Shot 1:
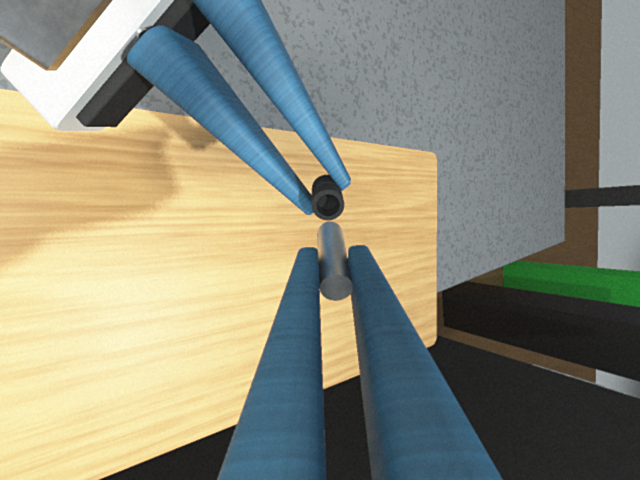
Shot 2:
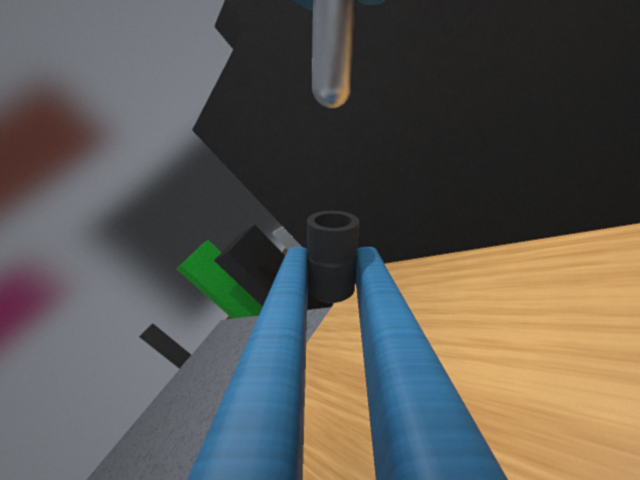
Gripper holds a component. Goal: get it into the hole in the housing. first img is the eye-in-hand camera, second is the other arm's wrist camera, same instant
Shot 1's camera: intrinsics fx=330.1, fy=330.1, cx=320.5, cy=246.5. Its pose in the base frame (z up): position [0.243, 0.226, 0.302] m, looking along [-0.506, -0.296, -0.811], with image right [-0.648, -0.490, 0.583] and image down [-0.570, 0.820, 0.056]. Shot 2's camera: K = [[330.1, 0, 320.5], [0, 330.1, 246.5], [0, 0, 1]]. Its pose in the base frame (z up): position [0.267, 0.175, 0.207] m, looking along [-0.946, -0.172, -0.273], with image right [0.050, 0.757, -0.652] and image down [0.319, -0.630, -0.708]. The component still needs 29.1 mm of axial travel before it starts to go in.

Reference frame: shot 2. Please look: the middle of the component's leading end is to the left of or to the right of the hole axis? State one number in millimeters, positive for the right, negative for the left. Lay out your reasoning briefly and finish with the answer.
Tip at (331, 107), hole at (332, 220)
Gap along the axis ≈ 29.1 mm
Pushed straight in, it lands at (329, 224)
Its miss has a component of 3.6 px to the left
Scale that way ≈ 3.64 px/mm
Offset = 3.6 / 3.64 = 1.0 mm
Answer: -1.0
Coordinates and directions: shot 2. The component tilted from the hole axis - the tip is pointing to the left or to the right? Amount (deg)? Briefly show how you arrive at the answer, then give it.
Tip at (331, 107)
10 mm back along its center line: (333, 57)
If it were straight, that would be at (332, 57)
The difference has a component of 1.0 px to the right
At about 4.62 px/mm, that's 1.0 / 4.62 = 0.2 mm
Its back end leans asin(0.2 / 10) = 1° that way, so its tip points to the left
Answer: 1° left
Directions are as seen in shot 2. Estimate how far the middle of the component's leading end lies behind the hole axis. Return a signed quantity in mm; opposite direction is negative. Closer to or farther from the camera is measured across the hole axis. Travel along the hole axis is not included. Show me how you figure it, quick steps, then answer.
Shot 2: tip at (331, 107), hole at (332, 220)
Shot 1: tip at (329, 228), hole at (328, 205)
Let g be the gap along the axis, d the offset away from shot 2's camera, and s the offset to the right in shot 2
s ≈ -1.0 mm
In shot 2 it looks 25.8 mm out along the axis: 0.92 g + 0.39 d = 25.8
In shot 1 it looks 8.1 mm out along the axis: 0.37 g + 0.81 d + 0.46 s = 8.1
Solving: g = 29.2 mm, d = -2.8 mm
Answer: -2.8
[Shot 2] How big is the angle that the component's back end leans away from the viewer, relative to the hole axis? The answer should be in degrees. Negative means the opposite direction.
3
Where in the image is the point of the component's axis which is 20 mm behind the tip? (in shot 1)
(332, 259)
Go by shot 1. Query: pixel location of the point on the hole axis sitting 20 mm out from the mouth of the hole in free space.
(330, 224)
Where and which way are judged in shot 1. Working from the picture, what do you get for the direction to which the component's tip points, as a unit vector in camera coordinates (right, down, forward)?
[-0.03, -0.52, 0.85]
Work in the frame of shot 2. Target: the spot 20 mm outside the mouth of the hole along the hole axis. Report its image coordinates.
(334, 146)
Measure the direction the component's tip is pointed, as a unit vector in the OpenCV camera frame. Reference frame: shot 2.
[-0.03, 0.91, 0.42]
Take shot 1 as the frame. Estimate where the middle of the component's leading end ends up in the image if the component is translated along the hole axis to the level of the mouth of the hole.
(326, 199)
